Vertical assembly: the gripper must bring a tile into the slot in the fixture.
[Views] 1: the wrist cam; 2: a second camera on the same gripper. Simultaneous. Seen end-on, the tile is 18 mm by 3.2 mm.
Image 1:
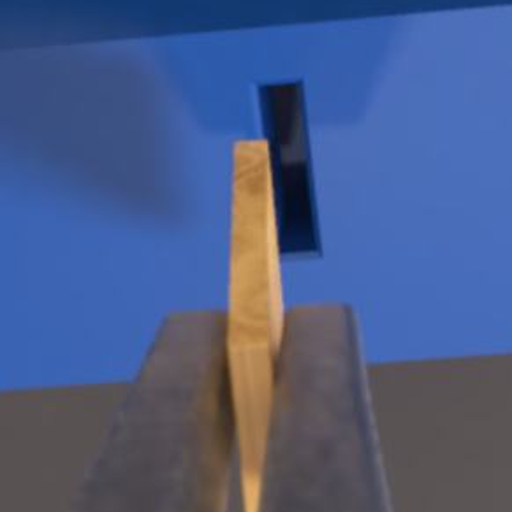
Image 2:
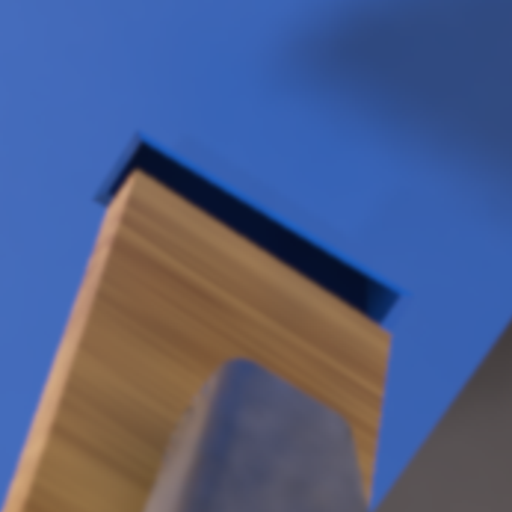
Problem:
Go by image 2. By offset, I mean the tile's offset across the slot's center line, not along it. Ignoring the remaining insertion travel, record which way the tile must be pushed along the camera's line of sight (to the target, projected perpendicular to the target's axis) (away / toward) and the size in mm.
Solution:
Away, 2.8 mm
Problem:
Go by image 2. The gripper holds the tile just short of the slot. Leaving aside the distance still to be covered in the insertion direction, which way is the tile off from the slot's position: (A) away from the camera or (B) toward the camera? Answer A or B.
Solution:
B
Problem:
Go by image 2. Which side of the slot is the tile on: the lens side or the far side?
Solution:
the lens side
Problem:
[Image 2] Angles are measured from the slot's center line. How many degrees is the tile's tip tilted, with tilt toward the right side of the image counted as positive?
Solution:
3°
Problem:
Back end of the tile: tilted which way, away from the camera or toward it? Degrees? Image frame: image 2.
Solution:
Away from the camera, 2°
